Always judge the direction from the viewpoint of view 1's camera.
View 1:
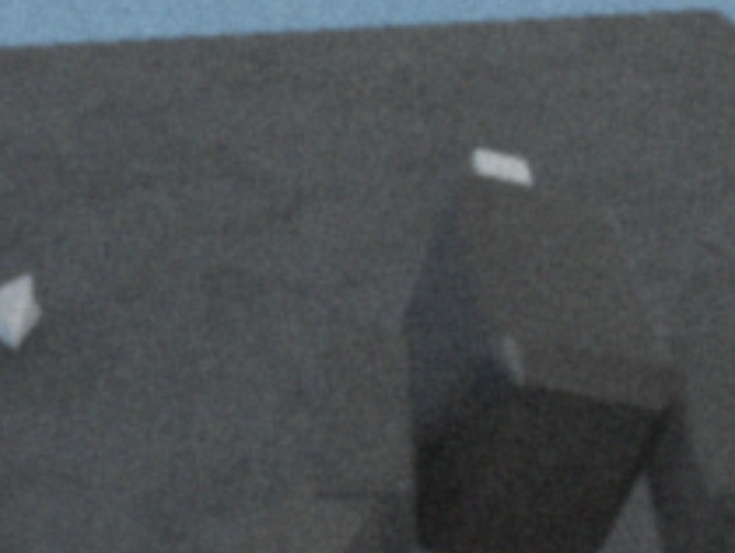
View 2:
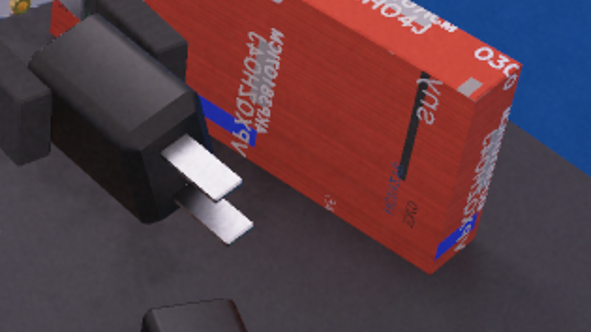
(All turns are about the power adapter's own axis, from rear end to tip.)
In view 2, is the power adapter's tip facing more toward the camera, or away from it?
toward

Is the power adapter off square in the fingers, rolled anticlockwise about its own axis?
no
